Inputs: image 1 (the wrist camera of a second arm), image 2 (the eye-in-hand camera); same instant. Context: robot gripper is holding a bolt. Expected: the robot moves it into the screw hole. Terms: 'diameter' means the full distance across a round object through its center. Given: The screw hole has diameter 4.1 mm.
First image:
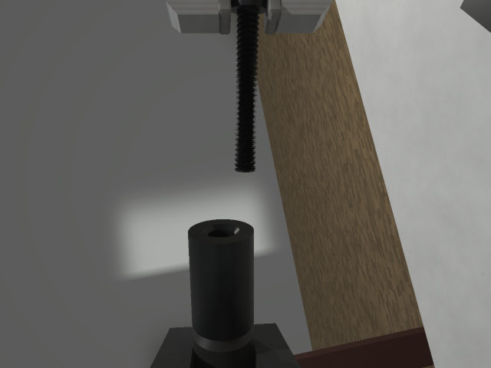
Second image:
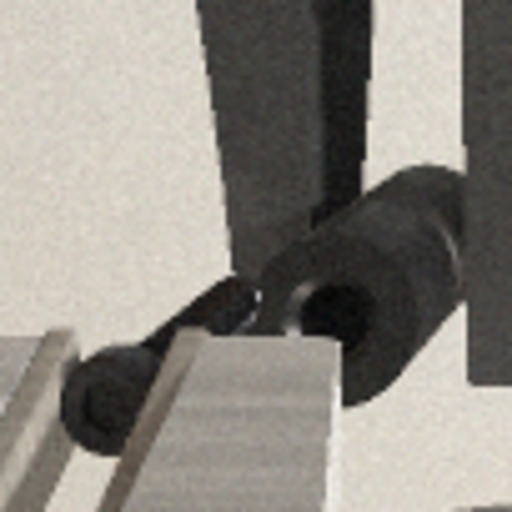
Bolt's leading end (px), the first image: (244, 170)
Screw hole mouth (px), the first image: (221, 230)
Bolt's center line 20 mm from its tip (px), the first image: (248, 15)
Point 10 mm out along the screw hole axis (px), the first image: (219, 165)
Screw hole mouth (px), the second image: (332, 321)
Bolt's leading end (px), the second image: (235, 302)
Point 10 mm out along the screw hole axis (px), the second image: (297, 353)
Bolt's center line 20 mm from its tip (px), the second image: (126, 391)
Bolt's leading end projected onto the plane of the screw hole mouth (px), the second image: (272, 275)
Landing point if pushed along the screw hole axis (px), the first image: (245, 236)
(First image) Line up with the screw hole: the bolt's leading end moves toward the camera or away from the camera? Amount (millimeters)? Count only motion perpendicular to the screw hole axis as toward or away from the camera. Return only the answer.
Away, 2.5 mm
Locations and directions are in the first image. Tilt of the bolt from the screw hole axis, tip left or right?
Left
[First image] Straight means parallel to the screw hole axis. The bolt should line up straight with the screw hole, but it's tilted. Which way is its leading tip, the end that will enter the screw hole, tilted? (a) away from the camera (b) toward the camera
b
